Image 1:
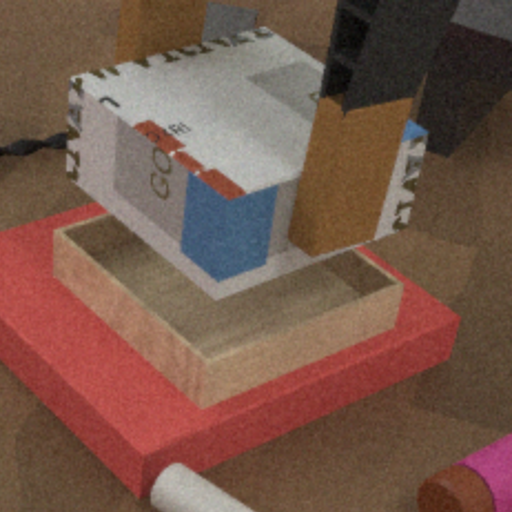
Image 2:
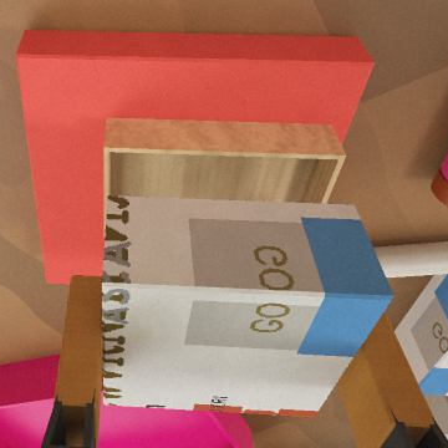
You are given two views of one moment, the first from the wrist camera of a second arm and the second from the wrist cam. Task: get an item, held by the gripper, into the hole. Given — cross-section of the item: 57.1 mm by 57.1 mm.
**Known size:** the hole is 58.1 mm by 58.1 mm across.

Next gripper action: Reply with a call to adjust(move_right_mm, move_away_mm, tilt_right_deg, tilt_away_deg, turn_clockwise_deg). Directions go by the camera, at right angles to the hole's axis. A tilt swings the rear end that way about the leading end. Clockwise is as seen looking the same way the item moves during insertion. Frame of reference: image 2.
adjust(0.1, 0.0, 0, 0, 0)
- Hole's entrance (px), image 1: [228, 257]
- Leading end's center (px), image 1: [235, 204]
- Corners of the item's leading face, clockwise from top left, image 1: [69, 178], [251, 123], [401, 230], [215, 300]
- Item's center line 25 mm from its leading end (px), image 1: [248, 104]
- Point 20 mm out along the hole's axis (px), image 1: [238, 183]
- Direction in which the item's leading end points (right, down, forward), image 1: [-0.09, 0.70, 0.71]
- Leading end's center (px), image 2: [212, 270]
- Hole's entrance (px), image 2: [207, 229]
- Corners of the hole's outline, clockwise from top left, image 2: [109, 151], [338, 159], [285, 291], [108, 282]
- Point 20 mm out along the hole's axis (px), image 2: [215, 288]
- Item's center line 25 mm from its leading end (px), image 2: [224, 359]
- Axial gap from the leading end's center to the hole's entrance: 14.4 mm
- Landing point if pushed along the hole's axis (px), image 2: [207, 229]
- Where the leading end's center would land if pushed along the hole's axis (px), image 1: [228, 256]
